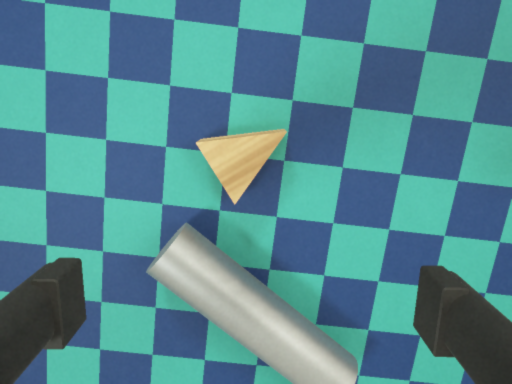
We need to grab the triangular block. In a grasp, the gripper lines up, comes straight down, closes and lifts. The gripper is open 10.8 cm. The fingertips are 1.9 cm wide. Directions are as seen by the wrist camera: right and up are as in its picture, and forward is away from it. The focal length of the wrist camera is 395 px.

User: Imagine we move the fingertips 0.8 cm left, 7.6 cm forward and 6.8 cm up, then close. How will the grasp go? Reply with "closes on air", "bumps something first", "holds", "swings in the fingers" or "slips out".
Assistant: holds

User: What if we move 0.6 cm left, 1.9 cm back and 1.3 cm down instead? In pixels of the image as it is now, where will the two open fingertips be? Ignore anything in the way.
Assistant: (35, 355) and (423, 362)

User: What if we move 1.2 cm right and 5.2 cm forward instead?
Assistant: (159, 261) and (395, 266)
